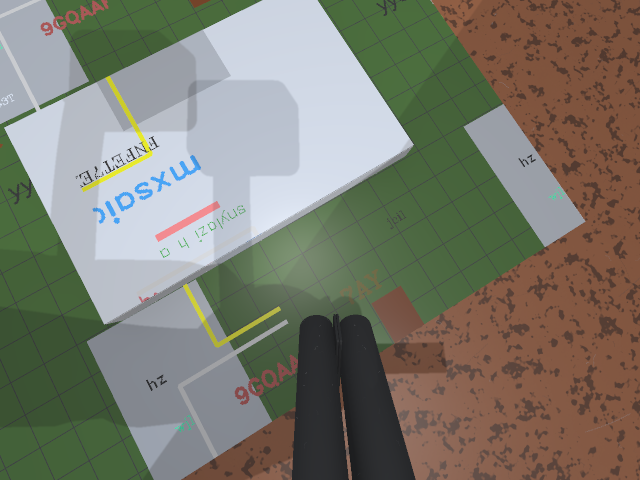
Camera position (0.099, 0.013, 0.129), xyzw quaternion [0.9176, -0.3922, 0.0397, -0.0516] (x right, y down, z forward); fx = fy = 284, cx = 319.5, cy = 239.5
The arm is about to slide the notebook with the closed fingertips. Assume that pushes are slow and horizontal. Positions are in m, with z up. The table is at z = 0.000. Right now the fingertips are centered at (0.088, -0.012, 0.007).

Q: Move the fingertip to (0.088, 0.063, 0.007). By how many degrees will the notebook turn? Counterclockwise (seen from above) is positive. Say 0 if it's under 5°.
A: -18

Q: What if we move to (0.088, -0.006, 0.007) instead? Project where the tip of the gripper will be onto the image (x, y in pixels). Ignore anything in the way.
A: (324, 326)
